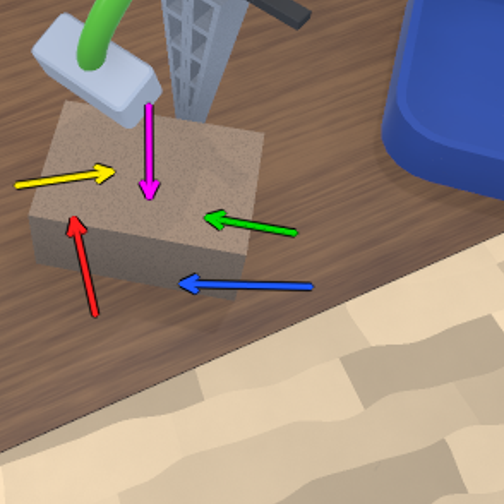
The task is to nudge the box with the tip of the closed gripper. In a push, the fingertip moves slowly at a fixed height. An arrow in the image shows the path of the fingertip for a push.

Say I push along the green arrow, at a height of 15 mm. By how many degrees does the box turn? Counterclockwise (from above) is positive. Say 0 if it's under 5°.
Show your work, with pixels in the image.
The push goes from (294, 233) to (208, 217).
In the image, it goes mostly left.
The center of mass is at (148, 199). Projected to the push's height, it's at (148, 208).
The push's line passes through the center of mass.
Pushing left, through the center of mass, slides it with almost no turn.
Answer: 0
